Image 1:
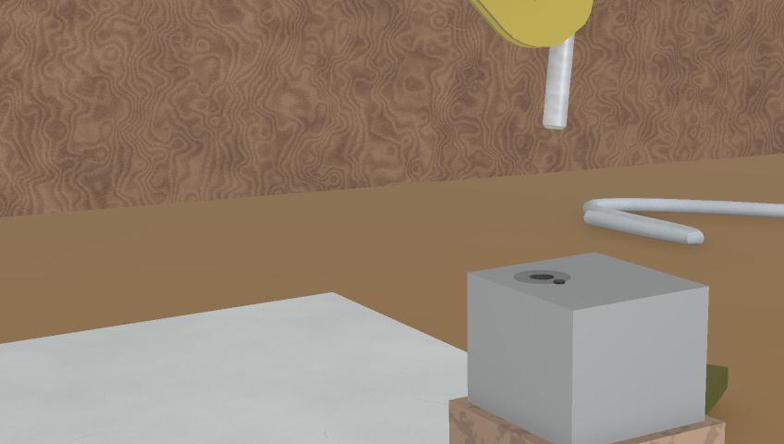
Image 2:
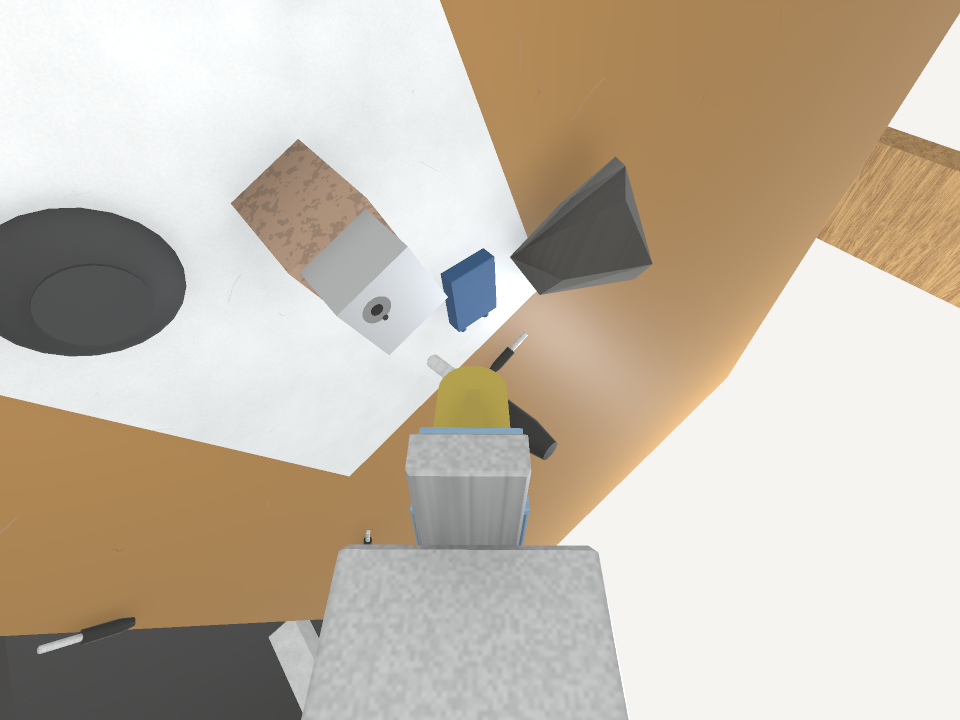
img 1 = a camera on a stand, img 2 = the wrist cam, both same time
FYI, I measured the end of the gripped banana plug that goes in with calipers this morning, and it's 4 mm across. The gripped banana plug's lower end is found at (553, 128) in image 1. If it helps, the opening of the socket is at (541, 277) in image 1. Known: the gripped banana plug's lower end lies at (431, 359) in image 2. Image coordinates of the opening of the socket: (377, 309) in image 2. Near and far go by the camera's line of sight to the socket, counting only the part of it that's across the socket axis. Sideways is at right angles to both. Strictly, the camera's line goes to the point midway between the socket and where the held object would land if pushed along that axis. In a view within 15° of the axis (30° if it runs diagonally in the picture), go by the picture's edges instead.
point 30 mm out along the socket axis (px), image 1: (543, 104)
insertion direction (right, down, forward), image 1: [0.01, 0.98, 0.20]
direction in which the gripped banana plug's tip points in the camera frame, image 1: [-0.08, 0.99, 0.11]
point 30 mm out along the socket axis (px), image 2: (434, 371)
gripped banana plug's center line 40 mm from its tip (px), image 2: (542, 445)
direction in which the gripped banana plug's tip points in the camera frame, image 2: [-0.71, -0.50, 0.50]
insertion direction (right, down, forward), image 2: [-0.63, -0.61, 0.48]
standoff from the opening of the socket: 26 mm
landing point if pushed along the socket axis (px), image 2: (382, 308)
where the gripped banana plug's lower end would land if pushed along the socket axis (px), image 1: (552, 277)
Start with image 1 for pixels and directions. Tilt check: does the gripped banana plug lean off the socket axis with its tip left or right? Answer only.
left
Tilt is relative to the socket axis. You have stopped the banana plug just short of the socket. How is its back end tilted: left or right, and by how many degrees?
Right, 5°
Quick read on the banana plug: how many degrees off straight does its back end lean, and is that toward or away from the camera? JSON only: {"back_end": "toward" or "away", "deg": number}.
{"back_end": "away", "deg": 6}
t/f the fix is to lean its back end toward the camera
true
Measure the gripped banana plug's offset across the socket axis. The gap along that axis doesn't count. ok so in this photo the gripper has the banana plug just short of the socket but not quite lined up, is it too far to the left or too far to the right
too far to the right
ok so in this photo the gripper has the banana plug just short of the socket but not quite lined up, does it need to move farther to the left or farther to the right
farther to the left
